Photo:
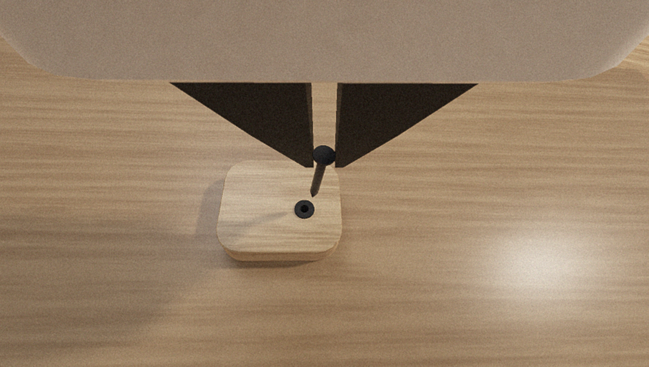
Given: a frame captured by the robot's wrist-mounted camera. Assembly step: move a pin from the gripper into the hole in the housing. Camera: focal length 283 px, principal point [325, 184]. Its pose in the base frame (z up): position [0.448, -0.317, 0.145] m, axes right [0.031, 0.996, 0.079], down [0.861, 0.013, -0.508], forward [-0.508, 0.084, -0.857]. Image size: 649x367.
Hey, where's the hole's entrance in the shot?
[304, 208]
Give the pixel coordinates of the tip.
[312, 197]
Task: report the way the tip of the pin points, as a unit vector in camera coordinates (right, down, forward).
[-0.16, 0.49, 0.86]
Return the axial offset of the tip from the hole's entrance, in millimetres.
11.1 mm
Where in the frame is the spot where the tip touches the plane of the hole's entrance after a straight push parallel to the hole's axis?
[311, 207]
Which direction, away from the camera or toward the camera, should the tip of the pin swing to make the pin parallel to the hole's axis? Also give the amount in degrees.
Toward, 1°
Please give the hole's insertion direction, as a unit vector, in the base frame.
[0.00, 0.00, -1.00]
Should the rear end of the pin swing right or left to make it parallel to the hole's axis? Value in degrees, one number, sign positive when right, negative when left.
-5
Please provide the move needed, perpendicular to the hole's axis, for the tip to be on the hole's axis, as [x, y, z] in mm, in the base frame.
[0.7, -3.6, 0.0]
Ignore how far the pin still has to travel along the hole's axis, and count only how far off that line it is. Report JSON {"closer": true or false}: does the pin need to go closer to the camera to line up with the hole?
{"closer": true}
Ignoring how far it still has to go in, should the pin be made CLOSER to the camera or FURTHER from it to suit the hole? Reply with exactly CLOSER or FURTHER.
CLOSER
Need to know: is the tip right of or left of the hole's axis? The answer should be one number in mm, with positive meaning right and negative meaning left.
3.6
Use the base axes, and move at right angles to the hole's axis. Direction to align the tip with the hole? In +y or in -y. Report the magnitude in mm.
-y, 3.6 mm
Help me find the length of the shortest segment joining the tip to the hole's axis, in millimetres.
3.7 mm
